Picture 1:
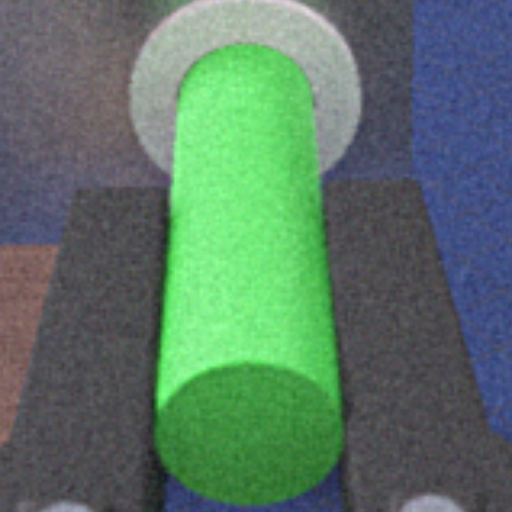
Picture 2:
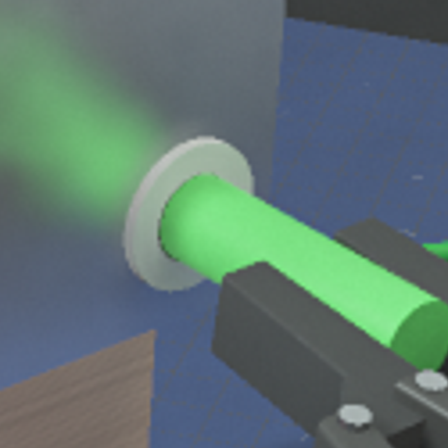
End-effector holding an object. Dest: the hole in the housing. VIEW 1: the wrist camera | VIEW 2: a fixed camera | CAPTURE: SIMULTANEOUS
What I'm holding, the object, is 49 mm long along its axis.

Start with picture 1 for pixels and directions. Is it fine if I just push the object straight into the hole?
Yes. It's lined up and straight, so guide it straight in.
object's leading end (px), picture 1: [245, 102]
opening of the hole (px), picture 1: [245, 103]
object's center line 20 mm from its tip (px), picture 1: [246, 211]
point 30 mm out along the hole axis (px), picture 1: [246, 278]
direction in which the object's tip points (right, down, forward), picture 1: [0.01, -0.42, 0.91]
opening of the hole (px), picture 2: [193, 217]
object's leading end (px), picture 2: [195, 216]
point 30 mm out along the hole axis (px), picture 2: [327, 294]
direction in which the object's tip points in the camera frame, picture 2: [-0.70, -0.39, 0.60]
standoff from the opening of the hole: 0 mm
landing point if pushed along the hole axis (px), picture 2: [194, 216]
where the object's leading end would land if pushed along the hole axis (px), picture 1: [245, 102]
